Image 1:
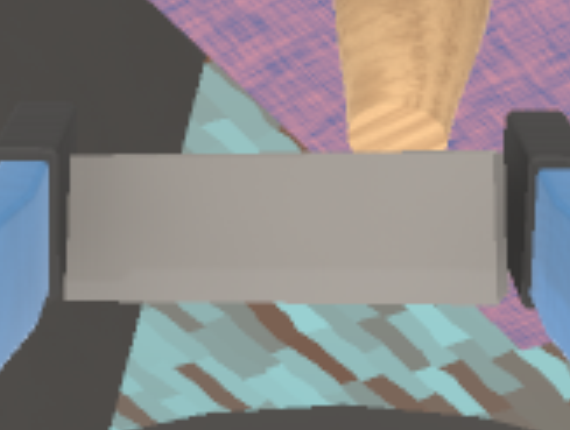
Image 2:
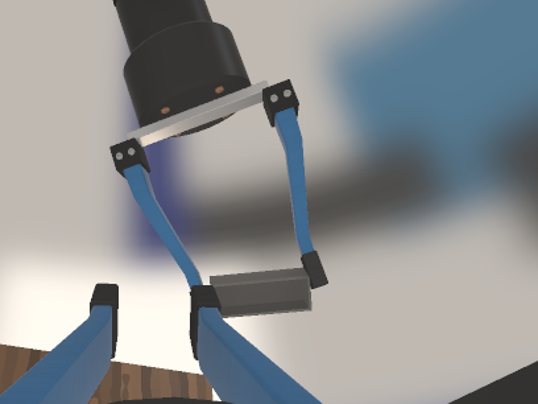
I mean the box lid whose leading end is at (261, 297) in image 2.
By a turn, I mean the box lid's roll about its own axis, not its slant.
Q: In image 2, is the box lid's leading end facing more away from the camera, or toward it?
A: toward

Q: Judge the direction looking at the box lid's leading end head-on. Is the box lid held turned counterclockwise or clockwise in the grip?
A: clockwise

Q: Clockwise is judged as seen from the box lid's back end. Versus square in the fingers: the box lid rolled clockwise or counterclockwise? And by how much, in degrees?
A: counterclockwise, 14°

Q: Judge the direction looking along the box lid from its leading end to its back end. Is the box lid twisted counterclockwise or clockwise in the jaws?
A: clockwise

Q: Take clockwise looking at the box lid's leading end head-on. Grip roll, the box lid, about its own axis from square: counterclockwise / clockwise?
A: clockwise
